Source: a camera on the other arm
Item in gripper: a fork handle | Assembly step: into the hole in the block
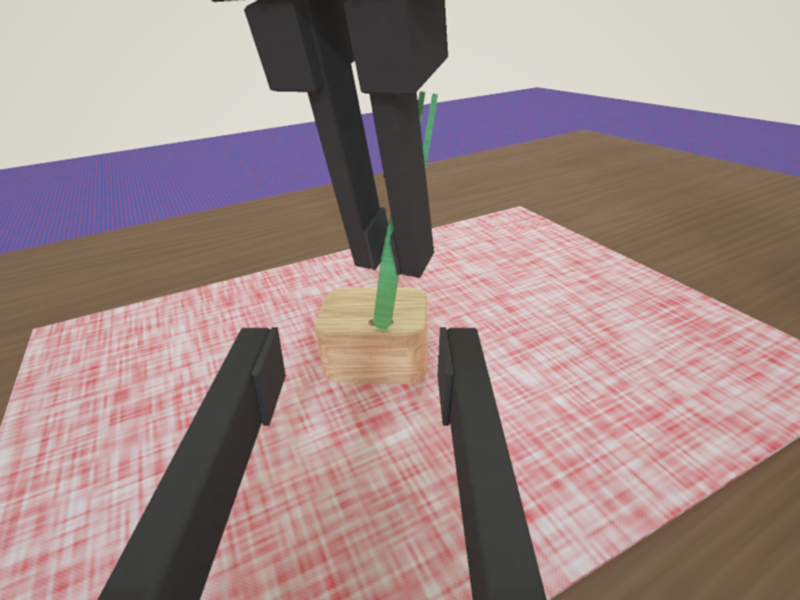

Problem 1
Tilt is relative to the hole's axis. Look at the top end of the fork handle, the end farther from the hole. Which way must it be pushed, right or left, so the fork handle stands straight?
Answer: Left
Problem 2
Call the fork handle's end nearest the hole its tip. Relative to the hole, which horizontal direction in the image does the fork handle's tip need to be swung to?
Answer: Right
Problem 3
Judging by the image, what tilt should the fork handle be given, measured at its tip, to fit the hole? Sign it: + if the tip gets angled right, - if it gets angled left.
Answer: 11°
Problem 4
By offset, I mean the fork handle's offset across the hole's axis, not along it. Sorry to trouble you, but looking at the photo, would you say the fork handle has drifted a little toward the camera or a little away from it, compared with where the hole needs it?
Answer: toward
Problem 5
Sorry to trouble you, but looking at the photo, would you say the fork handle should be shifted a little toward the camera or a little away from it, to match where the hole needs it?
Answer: away
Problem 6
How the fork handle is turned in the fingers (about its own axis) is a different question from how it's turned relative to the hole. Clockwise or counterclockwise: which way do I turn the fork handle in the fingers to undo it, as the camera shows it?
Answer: clockwise
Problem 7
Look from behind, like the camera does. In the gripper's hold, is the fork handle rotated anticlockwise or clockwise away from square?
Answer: It's rotated anticlockwise by 18 degrees.
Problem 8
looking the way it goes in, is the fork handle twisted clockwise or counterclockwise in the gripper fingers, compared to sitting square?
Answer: counterclockwise
